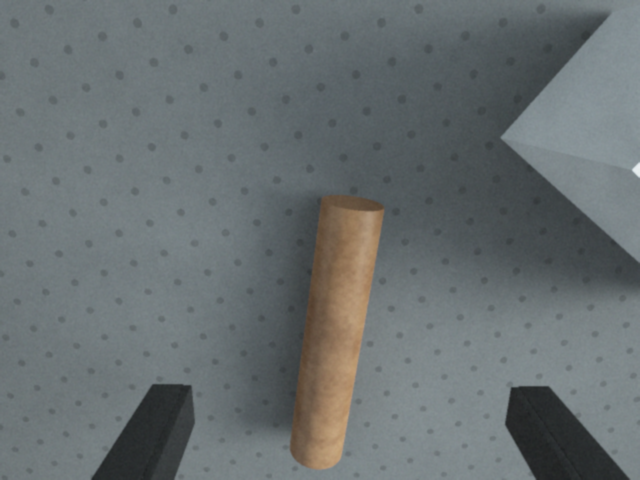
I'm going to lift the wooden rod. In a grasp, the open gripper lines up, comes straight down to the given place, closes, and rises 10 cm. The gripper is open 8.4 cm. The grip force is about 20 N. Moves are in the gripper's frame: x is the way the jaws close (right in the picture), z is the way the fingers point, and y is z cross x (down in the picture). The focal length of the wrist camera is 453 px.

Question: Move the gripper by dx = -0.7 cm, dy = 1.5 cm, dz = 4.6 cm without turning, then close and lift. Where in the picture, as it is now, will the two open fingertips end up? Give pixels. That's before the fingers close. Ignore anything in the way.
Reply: [210, 357] and [435, 358]

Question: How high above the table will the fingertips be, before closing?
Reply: 0.4 cm

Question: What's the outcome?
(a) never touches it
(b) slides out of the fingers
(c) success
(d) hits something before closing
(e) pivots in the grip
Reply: c
